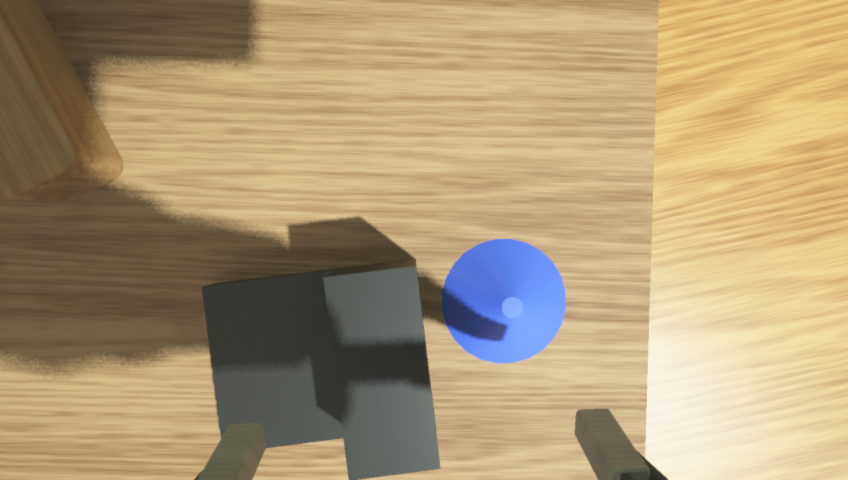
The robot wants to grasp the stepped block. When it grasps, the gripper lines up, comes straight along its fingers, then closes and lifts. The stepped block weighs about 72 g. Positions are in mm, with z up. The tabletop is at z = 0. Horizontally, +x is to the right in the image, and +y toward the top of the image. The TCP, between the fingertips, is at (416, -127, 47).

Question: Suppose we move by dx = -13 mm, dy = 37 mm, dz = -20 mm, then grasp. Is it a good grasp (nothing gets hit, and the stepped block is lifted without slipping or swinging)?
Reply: Yes.
